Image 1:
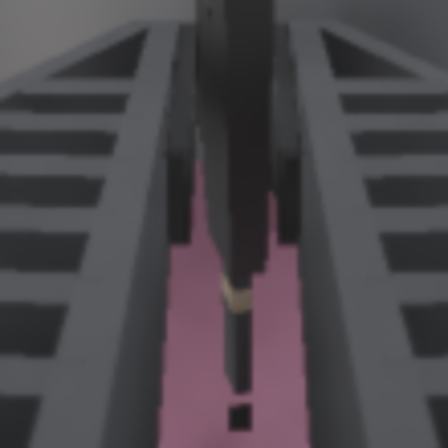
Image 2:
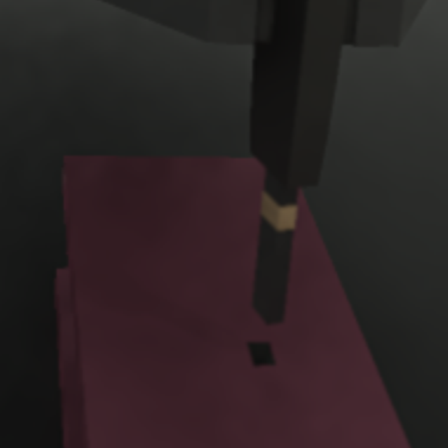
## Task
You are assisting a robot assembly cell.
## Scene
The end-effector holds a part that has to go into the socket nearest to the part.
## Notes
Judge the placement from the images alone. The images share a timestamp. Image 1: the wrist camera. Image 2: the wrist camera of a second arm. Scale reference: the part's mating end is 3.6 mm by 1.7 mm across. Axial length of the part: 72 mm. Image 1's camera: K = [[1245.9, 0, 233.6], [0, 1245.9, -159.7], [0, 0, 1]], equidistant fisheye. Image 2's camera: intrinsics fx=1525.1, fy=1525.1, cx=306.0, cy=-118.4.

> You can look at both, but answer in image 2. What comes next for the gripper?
Turn the part 15° clockwise, as seen from its tail end. Then slide it straight in.
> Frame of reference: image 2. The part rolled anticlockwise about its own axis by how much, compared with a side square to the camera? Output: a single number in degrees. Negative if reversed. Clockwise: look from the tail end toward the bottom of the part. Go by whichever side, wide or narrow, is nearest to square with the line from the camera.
27
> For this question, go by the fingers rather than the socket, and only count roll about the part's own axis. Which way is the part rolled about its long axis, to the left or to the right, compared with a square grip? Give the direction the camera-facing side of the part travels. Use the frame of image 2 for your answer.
Right
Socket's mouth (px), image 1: (240, 417)
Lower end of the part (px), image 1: (238, 383)
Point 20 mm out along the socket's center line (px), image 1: (239, 237)
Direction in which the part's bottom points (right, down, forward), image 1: [0.01, 0.97, 0.23]
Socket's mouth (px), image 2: (261, 353)
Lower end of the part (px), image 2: (267, 314)
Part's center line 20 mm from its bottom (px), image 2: (289, 110)
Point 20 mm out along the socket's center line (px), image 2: (281, 152)
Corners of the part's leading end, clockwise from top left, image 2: (251, 306), (267, 304), (283, 323), (267, 325)
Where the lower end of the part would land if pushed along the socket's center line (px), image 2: (263, 354)
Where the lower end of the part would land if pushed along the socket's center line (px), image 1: (238, 416)
